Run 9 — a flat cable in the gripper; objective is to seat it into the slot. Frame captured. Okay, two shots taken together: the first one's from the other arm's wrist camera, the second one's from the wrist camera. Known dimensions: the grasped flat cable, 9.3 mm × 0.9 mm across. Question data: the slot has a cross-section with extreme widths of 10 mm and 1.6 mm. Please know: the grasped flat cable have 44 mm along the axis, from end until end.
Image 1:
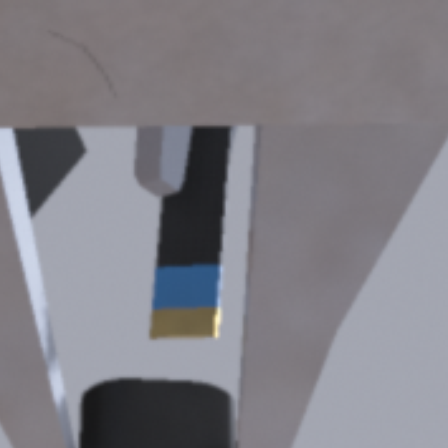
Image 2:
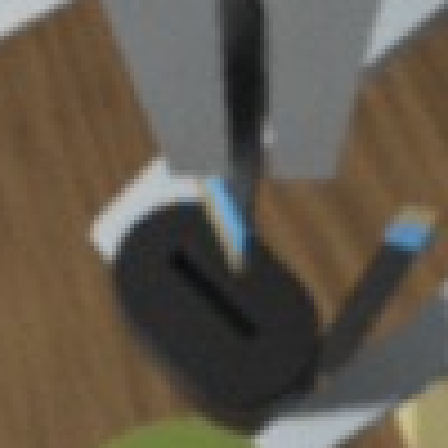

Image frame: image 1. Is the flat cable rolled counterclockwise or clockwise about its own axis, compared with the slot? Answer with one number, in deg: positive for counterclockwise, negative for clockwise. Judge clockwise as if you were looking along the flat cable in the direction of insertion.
-21

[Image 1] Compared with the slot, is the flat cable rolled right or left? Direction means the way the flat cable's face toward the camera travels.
Left

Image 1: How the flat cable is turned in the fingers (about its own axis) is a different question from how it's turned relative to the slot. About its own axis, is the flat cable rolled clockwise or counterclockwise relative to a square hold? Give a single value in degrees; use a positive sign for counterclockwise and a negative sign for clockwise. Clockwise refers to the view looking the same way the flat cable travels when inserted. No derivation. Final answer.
25

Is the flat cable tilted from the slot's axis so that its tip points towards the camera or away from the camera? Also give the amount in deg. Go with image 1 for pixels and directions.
9° away

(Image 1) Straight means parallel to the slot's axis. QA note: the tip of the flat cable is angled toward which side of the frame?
Left

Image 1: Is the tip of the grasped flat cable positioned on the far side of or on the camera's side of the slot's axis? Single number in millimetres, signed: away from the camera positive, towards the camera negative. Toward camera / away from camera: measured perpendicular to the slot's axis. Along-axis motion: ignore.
-3

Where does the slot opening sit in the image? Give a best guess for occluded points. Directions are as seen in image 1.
(161, 397)

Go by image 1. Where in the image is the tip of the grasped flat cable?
(183, 337)

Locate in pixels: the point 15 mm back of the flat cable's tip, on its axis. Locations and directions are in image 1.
(191, 233)

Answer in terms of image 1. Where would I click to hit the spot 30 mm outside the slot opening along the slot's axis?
(165, 208)

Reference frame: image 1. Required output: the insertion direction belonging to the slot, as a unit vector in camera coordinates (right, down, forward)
[-0.02, 0.95, -0.33]

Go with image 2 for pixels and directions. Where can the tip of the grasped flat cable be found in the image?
(221, 227)

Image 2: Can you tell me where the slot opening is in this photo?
(216, 294)

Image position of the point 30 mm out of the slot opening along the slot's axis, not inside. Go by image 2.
(198, 212)

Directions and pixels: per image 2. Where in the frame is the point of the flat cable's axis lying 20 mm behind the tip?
(231, 130)

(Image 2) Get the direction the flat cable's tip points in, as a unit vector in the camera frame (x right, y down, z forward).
[-0.08, 0.40, 0.92]

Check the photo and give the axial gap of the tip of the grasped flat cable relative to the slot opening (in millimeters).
8

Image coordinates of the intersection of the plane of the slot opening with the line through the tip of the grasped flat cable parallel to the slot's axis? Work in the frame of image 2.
(224, 247)

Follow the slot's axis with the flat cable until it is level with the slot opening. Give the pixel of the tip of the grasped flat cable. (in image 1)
(182, 387)
